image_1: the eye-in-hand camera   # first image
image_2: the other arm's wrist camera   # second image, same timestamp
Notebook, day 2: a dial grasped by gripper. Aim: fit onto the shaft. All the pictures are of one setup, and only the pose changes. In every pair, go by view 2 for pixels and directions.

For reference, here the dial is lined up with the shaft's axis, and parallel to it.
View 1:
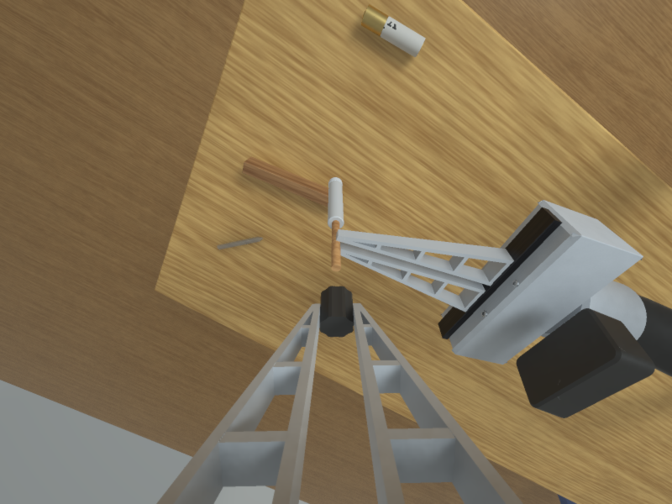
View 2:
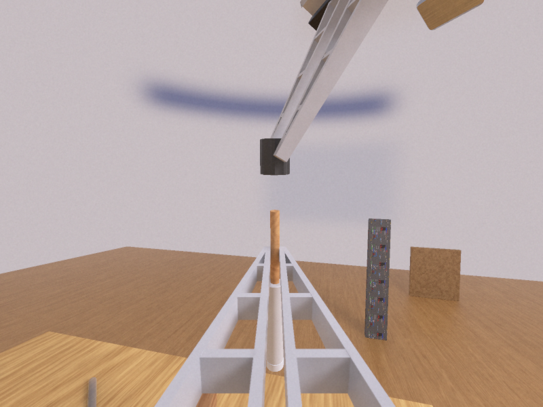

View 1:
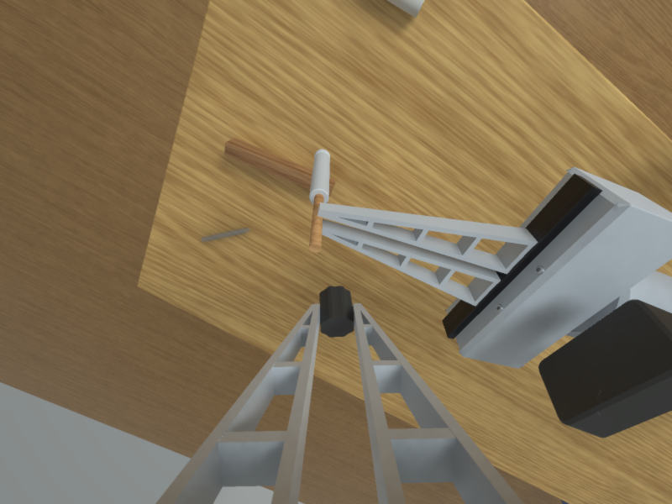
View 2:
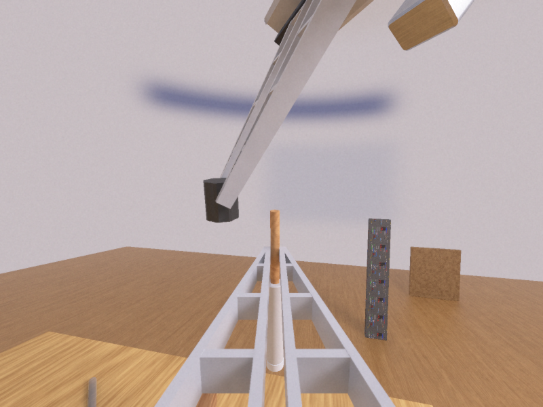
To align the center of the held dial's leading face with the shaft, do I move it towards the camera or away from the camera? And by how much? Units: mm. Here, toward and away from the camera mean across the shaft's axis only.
16.1 mm away
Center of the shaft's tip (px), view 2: (274, 210)

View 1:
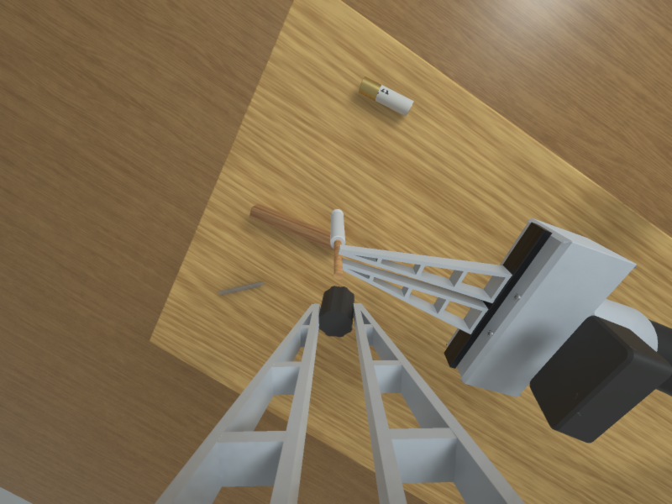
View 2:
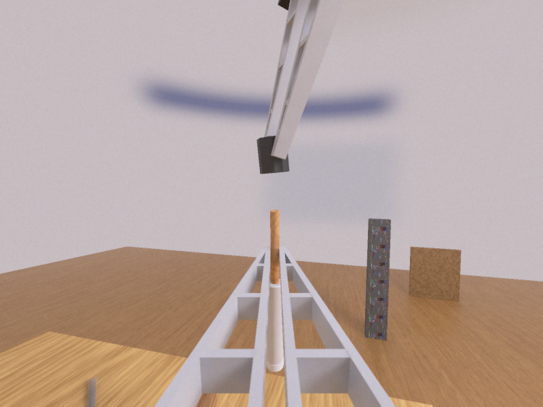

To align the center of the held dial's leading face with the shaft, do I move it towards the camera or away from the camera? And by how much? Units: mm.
0.0 mm
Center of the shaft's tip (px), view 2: (274, 210)

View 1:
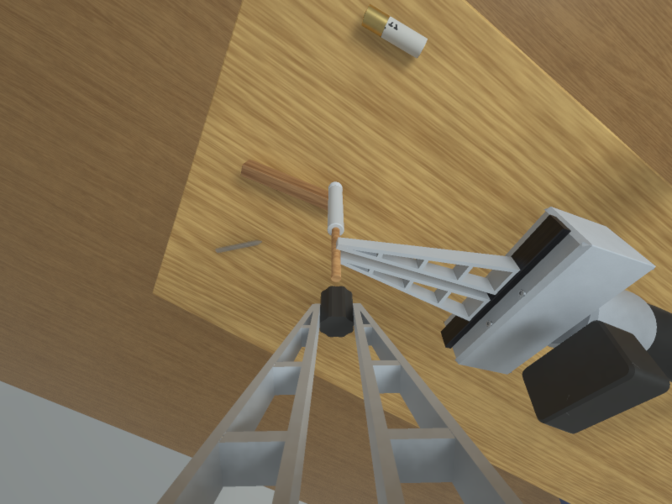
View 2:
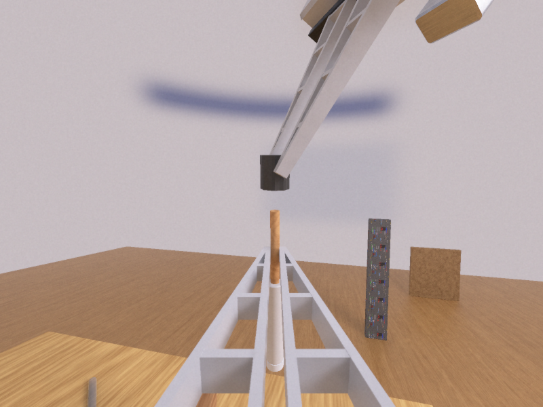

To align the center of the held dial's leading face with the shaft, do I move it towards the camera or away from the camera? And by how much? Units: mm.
0.1 mm away
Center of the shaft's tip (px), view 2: (274, 210)

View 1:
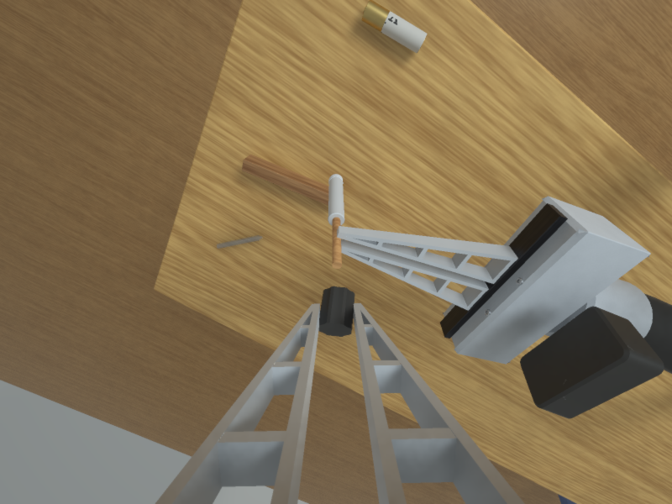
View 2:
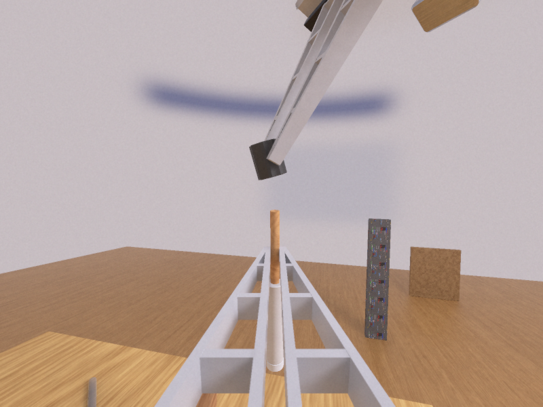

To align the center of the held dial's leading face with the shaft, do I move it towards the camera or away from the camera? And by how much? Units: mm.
1.4 mm away
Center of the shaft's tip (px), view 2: (274, 210)
